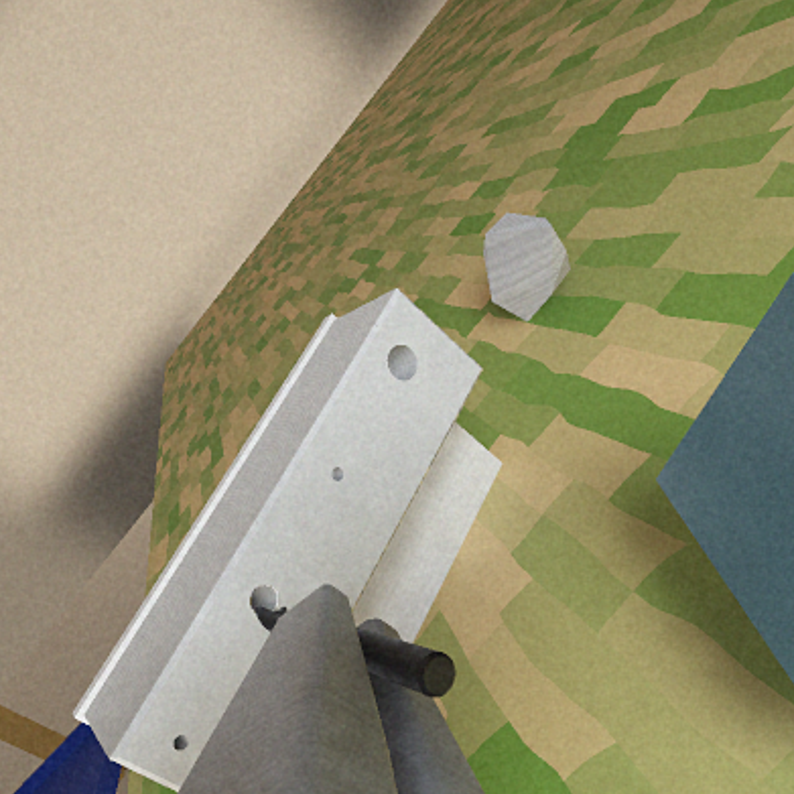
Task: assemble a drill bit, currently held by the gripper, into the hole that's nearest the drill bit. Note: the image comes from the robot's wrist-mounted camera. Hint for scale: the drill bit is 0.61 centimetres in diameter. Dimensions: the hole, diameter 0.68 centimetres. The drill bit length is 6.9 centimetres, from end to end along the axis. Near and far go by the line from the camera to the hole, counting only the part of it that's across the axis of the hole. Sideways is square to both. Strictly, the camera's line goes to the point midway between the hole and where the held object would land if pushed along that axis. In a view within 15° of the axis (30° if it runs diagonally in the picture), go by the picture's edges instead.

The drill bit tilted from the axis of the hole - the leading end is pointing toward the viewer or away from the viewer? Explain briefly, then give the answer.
Leading end at (266, 615)
50 mm back along its center line: (372, 652)
If it were straight, that would be at (387, 657)
The difference has a component of 15.0 px toward the viewer
At about 5.35 px/mm, that's 15.0 / 5.35 = 2.8 mm
Its tail end leans asin(2.8 / 50) = 3° that way, so its leading end points away from the viewer
Final answer: away
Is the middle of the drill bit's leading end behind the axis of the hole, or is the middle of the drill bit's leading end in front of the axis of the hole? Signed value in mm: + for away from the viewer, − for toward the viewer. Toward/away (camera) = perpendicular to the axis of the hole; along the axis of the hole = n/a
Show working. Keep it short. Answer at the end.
Leading end at (266, 615), hole at (264, 599)
Gap along the axis ≈ 7.9 mm
Pushed straight in, it lands at (253, 611)
Its miss has a component of 7.0 px toward the viewer
Scale that way ≈ 3.96 px/mm
Offset = 7.0 / 3.96 = 1.8 mm
Final answer: -1.8
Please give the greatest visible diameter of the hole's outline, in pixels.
30 px
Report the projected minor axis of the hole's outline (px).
26 px
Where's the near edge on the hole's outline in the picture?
(251, 595)
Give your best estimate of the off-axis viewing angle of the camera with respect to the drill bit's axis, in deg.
21°
